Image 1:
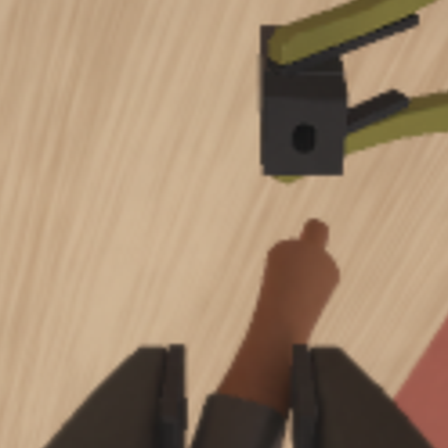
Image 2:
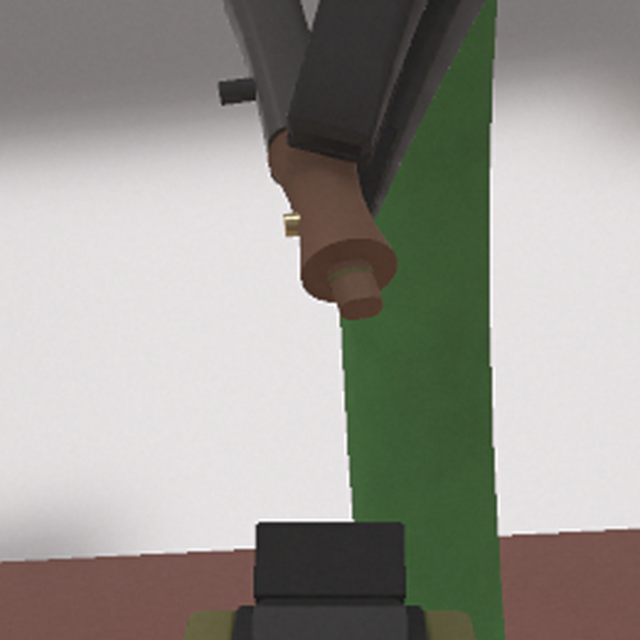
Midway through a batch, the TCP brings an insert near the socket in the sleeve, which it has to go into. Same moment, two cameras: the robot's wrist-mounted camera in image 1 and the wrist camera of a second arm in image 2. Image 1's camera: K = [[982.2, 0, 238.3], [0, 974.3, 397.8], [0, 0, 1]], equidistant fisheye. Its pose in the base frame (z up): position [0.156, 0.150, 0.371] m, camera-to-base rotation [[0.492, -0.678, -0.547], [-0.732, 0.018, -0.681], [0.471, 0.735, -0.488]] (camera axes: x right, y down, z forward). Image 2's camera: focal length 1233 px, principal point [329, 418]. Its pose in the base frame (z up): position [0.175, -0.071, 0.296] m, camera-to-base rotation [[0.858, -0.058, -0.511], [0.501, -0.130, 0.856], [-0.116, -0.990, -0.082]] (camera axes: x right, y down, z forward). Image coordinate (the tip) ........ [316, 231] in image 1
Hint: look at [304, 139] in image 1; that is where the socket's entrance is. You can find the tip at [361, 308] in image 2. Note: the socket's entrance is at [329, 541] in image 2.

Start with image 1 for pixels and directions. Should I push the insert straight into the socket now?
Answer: No. Swing the insert's tail end 20 degrees right and 10 degrees to the near side, pivoting on its tip. Shift the insert 0.5 mm left and 3.6 mm to the far side. Then guide it straight in.

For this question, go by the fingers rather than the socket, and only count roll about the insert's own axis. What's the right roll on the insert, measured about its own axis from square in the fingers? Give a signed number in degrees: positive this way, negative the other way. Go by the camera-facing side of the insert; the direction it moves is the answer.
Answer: -2
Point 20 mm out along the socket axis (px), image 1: [311, 216]
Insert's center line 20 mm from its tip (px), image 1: [272, 350]
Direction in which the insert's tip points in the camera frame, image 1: [0.31, -0.83, 0.46]
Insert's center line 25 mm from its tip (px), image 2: [319, 178]
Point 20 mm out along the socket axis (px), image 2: [329, 370]
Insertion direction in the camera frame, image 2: [0.00, 0.92, -0.40]
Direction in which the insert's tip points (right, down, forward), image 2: [0.20, 0.73, -0.66]
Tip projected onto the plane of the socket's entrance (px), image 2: [364, 540]
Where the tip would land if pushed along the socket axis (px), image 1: [305, 120]
